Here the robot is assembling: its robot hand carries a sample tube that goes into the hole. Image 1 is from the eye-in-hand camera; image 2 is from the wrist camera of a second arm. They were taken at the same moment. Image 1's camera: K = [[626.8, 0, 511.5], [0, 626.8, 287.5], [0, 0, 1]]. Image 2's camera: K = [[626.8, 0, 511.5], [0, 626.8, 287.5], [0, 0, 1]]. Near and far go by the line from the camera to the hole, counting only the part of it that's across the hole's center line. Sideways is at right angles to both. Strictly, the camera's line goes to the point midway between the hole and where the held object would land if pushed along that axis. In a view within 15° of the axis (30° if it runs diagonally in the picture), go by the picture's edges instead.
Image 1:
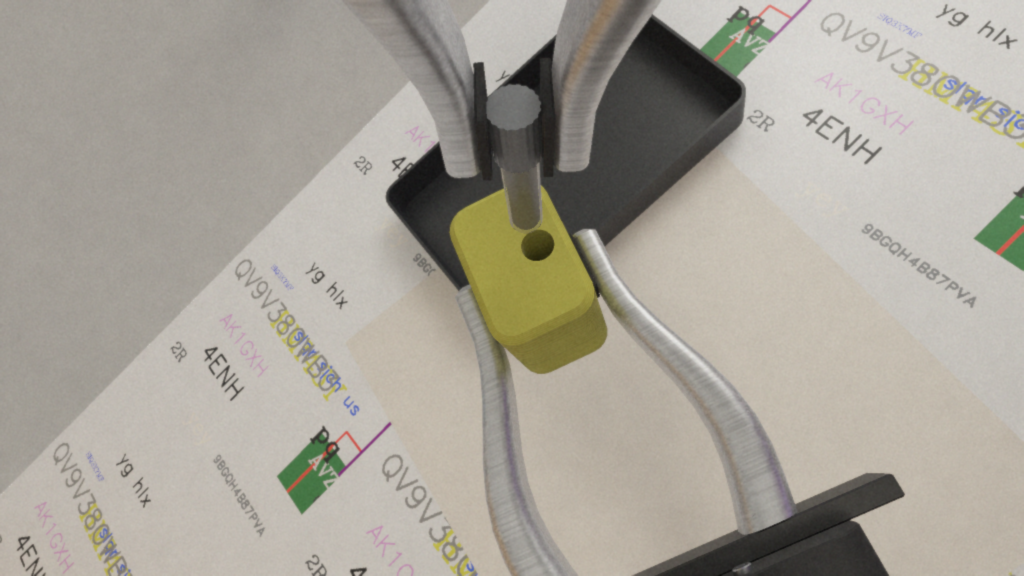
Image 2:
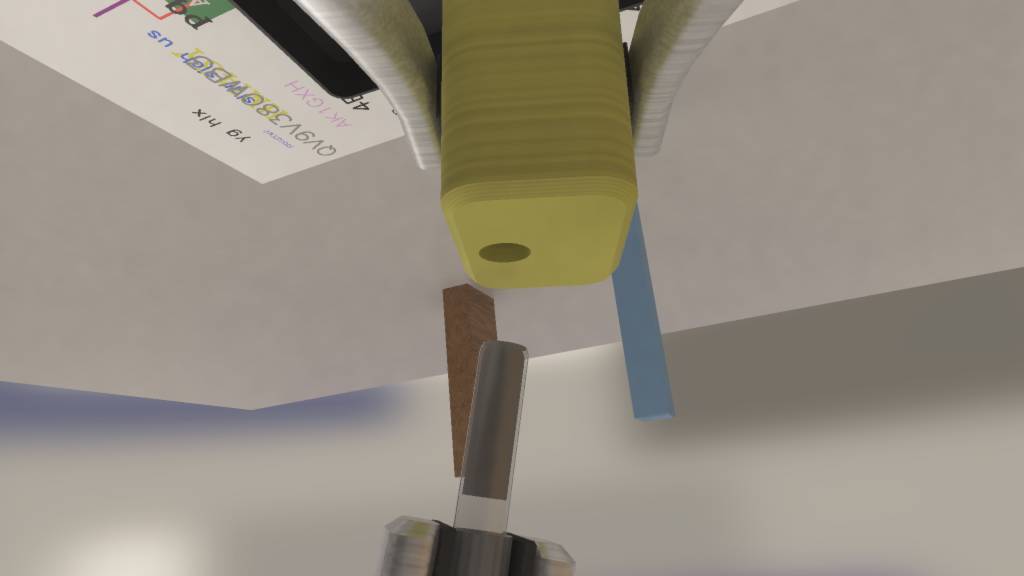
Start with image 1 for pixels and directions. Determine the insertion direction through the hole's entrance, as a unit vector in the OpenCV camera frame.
[0.22, 0.31, 0.93]

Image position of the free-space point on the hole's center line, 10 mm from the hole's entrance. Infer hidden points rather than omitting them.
(530, 230)

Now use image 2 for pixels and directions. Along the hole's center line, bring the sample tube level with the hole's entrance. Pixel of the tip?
(503, 252)

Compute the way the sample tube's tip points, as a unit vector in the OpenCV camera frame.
[0.13, -0.94, 0.31]

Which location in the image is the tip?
(505, 346)

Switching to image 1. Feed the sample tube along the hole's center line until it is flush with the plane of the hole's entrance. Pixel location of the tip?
(538, 245)

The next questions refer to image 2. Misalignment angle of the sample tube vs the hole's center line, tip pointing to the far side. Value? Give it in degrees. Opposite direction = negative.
-1

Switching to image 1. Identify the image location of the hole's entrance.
(537, 245)

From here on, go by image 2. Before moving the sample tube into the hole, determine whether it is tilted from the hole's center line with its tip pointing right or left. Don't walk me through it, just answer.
right

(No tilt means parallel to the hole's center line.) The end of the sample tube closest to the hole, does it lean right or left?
It leans right.

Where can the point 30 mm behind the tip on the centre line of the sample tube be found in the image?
(478, 537)

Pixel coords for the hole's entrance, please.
(504, 253)

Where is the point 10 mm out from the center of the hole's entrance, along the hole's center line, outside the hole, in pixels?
(506, 307)

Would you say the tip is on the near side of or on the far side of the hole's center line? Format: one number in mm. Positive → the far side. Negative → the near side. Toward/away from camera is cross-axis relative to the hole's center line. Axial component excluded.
0

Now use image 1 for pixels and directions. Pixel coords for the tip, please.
(526, 220)

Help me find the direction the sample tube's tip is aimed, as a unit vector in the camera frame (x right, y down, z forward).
[0.08, 0.37, 0.92]

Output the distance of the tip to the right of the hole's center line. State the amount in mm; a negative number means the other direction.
0
